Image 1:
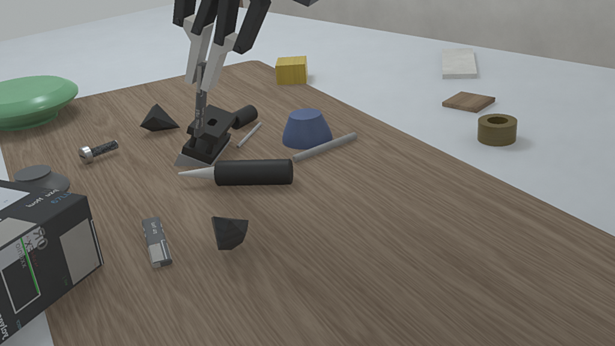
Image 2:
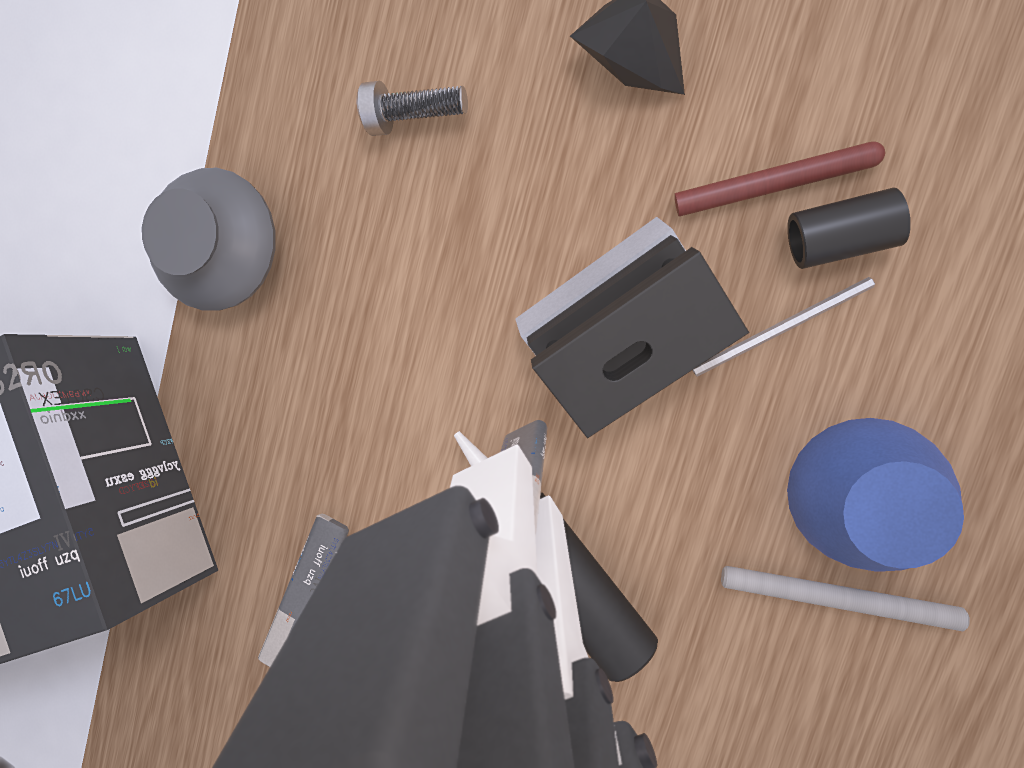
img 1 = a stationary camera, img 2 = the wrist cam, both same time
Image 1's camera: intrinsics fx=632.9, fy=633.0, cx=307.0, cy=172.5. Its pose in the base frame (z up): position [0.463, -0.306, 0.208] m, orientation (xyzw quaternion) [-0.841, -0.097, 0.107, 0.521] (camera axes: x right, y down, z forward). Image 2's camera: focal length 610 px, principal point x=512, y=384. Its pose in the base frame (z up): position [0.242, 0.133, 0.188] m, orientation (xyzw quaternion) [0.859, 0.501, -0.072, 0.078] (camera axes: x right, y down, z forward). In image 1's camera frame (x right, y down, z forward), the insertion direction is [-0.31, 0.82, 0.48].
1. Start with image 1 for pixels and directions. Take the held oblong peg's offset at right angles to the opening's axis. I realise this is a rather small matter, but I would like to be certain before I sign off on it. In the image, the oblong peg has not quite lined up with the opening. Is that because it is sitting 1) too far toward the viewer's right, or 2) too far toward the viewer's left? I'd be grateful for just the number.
2

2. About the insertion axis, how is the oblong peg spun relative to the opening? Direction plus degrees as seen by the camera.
CW 8°

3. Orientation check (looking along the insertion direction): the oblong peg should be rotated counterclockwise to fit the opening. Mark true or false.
True

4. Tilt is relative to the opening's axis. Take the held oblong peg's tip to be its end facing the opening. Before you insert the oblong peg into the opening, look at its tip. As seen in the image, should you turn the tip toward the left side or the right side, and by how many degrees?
The left side, 11 degrees

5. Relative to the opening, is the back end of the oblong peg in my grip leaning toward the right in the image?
No

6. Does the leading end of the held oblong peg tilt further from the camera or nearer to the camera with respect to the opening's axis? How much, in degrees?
nearer, 1°

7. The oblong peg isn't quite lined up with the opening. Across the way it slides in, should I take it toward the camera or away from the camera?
away

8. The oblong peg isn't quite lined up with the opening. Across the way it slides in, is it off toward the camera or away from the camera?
toward

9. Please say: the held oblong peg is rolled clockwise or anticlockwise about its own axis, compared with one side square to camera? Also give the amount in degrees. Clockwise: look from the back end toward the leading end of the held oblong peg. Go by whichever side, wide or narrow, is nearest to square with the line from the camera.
Can't tell exactly from this view: somewhere between 48° clockwise and 19° clockwise. I'd look again from closer, or from another side.

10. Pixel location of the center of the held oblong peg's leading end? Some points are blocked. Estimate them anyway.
x=199, y=135

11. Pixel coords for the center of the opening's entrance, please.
x=212, y=122

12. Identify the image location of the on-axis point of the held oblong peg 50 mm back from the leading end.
x=202, y=73

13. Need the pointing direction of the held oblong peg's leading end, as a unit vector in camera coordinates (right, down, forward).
[-0.13, 0.86, 0.49]

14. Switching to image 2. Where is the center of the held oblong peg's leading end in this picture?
x=525, y=433

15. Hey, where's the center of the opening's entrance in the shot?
x=627, y=361

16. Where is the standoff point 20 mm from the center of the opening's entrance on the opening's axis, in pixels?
x=646, y=392

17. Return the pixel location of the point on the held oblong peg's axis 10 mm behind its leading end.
x=522, y=447

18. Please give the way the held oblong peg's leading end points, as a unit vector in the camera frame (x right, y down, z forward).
[0.09, -0.25, 0.96]

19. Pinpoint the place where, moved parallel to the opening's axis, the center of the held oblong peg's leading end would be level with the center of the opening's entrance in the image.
x=525, y=429

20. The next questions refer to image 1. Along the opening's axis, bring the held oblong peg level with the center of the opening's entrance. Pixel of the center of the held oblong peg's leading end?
x=198, y=137

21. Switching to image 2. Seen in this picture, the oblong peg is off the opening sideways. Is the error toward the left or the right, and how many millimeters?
Toward the left, 30.8 mm

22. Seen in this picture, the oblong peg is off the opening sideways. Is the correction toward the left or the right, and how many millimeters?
Toward the right, 30.8 mm
